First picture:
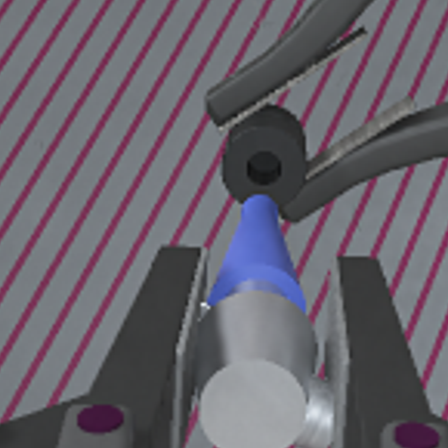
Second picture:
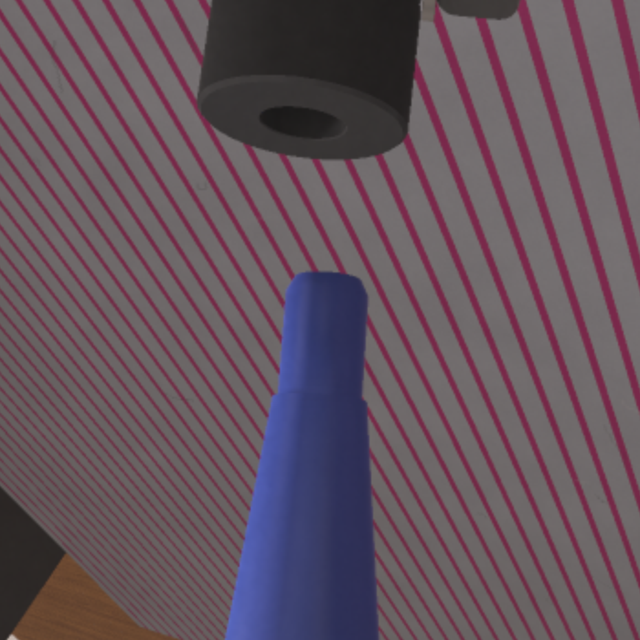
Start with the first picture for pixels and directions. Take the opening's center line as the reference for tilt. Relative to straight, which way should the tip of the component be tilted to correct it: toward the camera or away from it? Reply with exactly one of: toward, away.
away
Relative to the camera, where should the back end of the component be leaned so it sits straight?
Toward the camera
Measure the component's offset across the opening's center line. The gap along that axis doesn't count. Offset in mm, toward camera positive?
-4.7 mm
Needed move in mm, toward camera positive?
4.7 mm
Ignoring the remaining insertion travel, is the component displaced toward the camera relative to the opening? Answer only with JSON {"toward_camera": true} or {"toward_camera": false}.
{"toward_camera": false}
